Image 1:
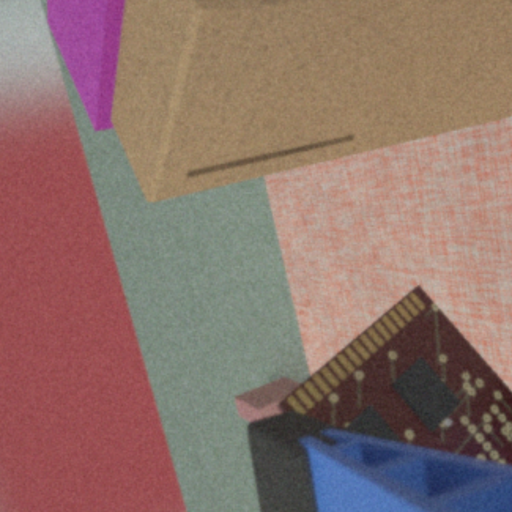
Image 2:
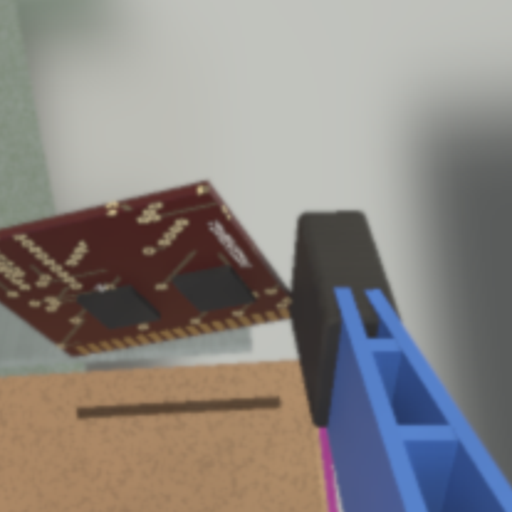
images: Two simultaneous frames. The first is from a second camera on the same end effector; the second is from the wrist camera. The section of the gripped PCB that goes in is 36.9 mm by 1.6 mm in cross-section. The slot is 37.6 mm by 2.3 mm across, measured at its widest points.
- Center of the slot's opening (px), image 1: [276, 154]
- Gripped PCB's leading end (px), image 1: [352, 340]
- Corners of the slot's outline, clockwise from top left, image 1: [188, 171], [356, 133], [352, 140], [186, 178]
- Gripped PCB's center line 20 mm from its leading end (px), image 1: [428, 429]
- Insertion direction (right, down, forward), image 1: [-0.43, -0.87, 0.25]
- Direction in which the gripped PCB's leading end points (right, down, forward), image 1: [-0.65, -0.76, 0.10]
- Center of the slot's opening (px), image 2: [177, 407]
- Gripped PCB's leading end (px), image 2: [183, 333]
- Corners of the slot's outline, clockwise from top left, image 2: [76, 407], [279, 396], [281, 408], [76, 419]
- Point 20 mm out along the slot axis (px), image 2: [165, 369]
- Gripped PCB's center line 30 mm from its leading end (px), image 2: [97, 250]
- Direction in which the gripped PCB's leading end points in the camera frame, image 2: [0.43, 0.49, 0.76]
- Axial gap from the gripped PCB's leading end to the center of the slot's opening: 39.9 mm
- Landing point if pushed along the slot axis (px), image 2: [203, 416]
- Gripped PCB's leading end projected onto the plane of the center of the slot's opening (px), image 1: [258, 153]

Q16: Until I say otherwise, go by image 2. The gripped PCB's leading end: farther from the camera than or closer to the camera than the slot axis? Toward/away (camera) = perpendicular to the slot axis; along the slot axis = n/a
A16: Closer

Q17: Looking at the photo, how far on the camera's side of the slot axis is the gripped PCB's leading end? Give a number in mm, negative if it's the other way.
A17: 2.8

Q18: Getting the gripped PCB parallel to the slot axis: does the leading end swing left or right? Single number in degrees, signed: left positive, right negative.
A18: 16

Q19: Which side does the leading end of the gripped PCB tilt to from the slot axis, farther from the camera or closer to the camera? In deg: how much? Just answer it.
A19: Closer, 4°

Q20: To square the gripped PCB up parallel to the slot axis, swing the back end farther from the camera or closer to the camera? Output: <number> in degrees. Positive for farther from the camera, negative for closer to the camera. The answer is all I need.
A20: -4
